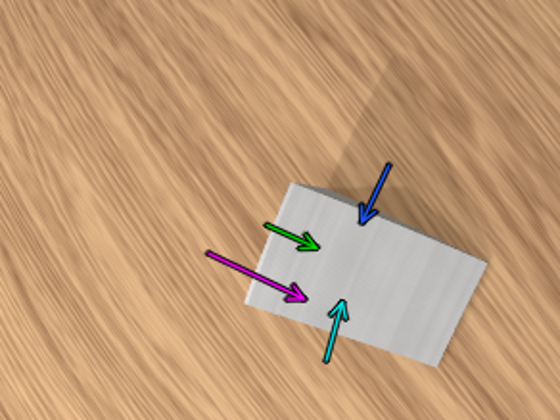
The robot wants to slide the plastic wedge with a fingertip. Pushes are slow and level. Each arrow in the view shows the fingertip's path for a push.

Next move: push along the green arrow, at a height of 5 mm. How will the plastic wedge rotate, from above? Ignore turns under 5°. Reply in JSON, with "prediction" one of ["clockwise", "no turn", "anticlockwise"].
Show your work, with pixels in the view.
The push goes from [266, 224] to [316, 247].
In the view, it goes mostly right.
The center of mass is at [348, 267]. Projected to the push's height, it's at [355, 266].
The push's line passes through the center of mass.
Pushing right, through the center of mass, slides it with almost no turn.
Answer: {"prediction": "no turn"}
